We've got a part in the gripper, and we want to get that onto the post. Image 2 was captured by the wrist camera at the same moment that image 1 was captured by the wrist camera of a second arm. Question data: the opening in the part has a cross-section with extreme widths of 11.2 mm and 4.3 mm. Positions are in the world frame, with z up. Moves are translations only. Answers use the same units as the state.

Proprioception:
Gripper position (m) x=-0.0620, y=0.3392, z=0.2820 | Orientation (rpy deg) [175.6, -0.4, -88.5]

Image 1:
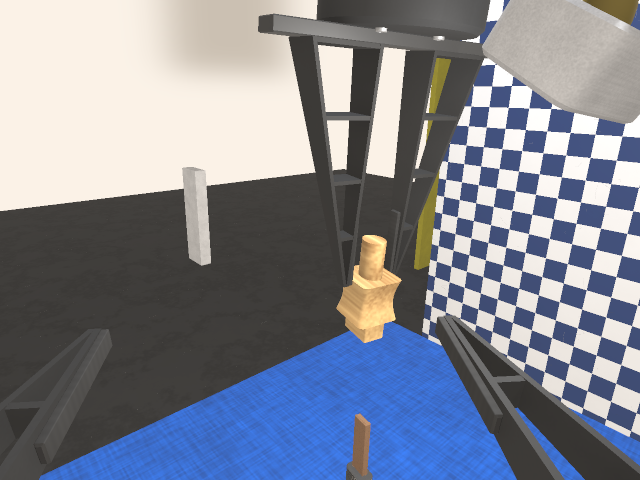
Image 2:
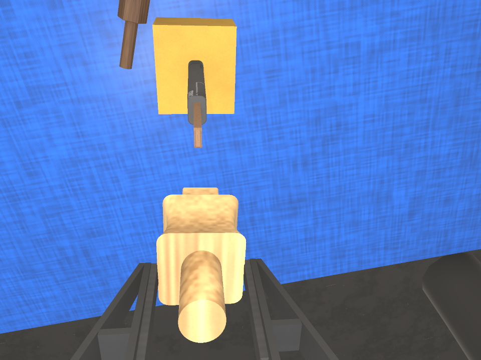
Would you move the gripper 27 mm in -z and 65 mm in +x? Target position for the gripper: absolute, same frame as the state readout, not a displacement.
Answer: x=0.0030, y=0.3392, z=0.2550

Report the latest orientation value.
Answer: [175.6, -0.4, -88.5]
